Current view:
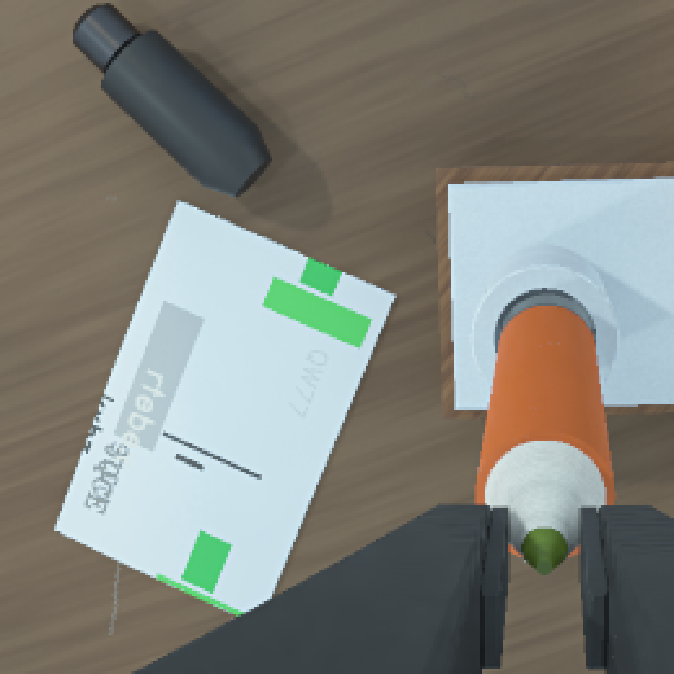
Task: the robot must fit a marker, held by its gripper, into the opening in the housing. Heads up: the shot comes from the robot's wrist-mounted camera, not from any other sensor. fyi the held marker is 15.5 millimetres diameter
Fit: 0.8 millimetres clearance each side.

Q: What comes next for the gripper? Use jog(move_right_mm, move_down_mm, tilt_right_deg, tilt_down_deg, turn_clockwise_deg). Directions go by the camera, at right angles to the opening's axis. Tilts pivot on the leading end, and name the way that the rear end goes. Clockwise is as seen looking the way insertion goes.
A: jog(-0.3, 0.4, 0, -5, 0)
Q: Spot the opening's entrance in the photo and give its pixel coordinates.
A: (545, 339)
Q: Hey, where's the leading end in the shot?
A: (547, 339)
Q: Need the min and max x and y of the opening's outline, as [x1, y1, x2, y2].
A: [494, 288, 596, 389]
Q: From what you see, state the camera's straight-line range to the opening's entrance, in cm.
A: 22.9 cm
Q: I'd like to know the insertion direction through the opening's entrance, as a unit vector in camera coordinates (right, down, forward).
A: [0.01, 0.00, 1.00]
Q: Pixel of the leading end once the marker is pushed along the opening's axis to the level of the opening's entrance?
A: (547, 337)
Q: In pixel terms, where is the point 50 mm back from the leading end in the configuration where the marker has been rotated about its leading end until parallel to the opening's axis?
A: (547, 392)
